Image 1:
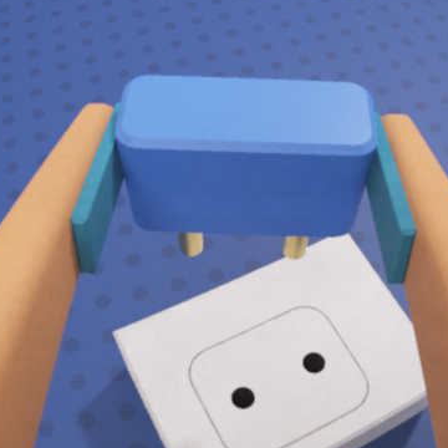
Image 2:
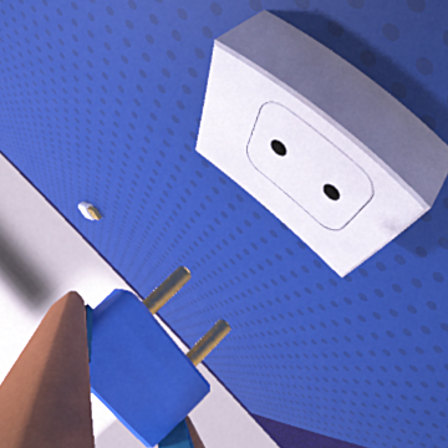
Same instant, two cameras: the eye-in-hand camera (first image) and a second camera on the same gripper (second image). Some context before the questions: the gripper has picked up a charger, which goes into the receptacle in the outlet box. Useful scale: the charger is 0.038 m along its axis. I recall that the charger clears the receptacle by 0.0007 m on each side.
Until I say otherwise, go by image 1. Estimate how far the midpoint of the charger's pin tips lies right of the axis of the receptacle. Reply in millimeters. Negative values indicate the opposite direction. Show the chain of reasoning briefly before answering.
Tip at [242, 249], receptacle at [279, 380]
Gap along the axis ≈ 42.6 mm
Pushed straight in, it lands at [239, 337]
Its miss has a component of 43.6 px left
Scale that way ≈ 4.22 px/mm
Offset = 43.6 / 4.22 = 10.3 mm
=> -10.3
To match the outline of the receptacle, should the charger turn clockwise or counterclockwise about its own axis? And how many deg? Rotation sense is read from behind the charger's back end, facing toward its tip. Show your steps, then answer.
Across its tip, its midline runs from [180, 246] to [305, 251]
Matched to the receptacle, that would run from [185, 273] to [296, 225]
So it's rolled about 29° clockwise
=> 29 degrees counterclockwise
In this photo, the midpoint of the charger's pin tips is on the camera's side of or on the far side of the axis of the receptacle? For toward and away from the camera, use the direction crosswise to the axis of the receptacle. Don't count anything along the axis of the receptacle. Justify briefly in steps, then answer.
Image 1: tip at [242, 249], receptacle at [279, 380]
Image 2: tip at [207, 298], receptacle at [305, 169]
Let g be the gap along the axis, d the offset away from image 1's camera, and s the offset to the right in image 1
s ≈ -10.3 mm
In image 1 it looks 22.3 mm out along the axis: 0.33 g + 0.94 d + 0.1 s = 22.3
In image 2 it looks 41.1 mm out along the axis: 0.76 g + 0.58 d - 0.3 s = 41.1
Solving: g = 42.4 mm, d = 9.9 mm
=> Far side
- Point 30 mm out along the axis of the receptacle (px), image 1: [289, 330]
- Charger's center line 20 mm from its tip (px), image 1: [244, 185]
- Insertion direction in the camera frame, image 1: [-0.04, 0.65, 0.76]
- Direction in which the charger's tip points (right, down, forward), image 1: [-0.04, 0.65, 0.76]
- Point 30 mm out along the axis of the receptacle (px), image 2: [240, 237]
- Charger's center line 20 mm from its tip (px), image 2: [153, 351]
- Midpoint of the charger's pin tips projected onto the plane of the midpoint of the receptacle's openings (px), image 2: [297, 201]
